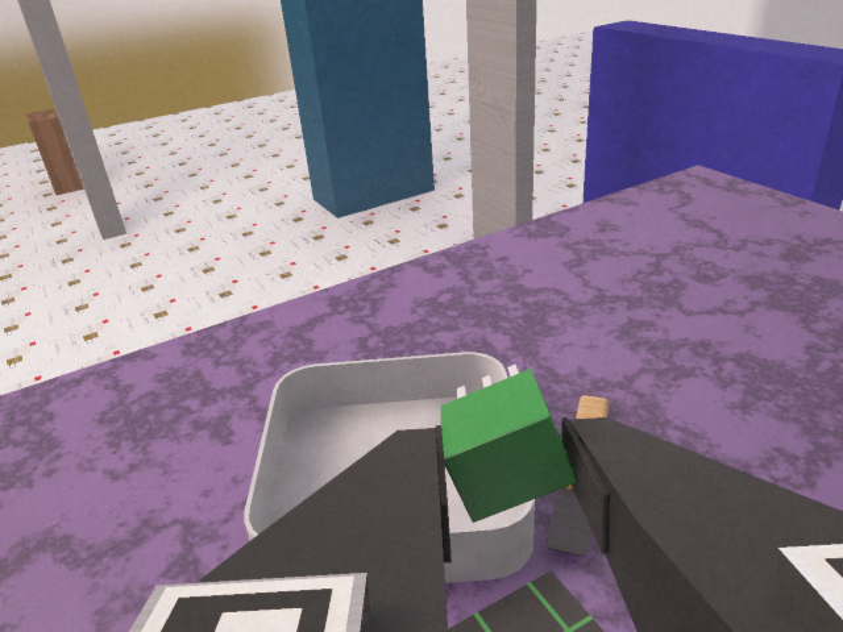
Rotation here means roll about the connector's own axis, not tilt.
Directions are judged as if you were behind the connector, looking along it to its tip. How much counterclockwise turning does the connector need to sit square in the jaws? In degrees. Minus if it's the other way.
-21
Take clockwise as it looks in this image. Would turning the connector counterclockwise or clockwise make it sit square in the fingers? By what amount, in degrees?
21° clockwise
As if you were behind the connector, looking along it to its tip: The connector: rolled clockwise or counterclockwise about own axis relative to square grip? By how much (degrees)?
21° counterclockwise
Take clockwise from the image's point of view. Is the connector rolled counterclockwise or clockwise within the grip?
Counterclockwise
